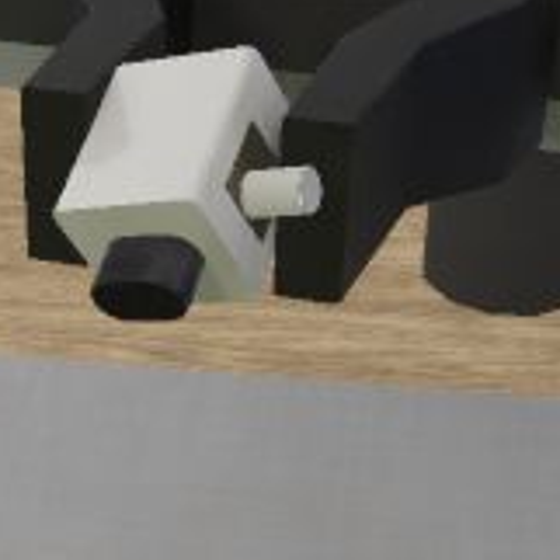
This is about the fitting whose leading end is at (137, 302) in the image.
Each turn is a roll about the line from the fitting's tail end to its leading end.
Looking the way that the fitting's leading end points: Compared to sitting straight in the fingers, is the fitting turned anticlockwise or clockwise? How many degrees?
19 deg clockwise
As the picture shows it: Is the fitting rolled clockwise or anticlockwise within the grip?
Anticlockwise
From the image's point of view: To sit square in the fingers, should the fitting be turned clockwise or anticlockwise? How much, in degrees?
19 deg clockwise
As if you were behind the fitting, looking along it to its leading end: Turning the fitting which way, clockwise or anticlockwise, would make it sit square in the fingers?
Anticlockwise
